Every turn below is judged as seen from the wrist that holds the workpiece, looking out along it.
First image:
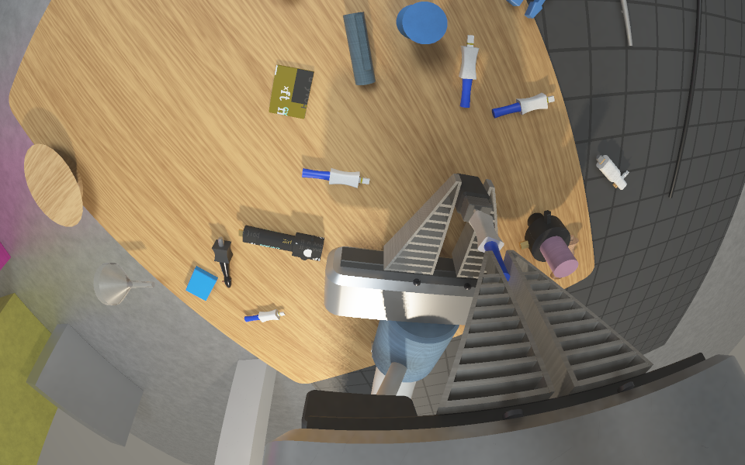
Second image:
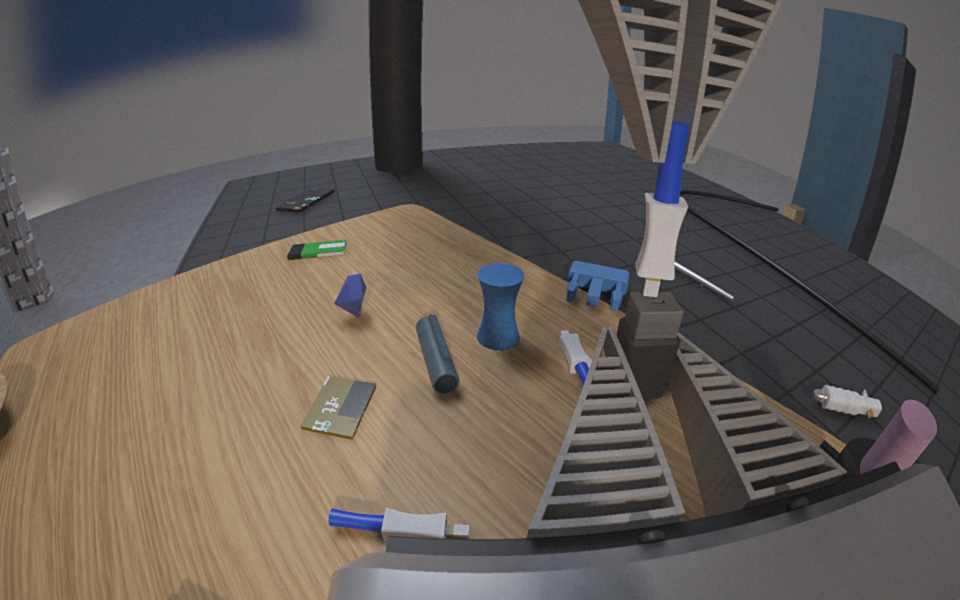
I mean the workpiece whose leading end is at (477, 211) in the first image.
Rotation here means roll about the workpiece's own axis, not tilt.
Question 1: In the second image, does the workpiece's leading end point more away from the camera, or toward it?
away
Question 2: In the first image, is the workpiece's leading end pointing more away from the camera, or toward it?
away
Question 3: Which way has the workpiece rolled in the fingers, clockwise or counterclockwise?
clockwise
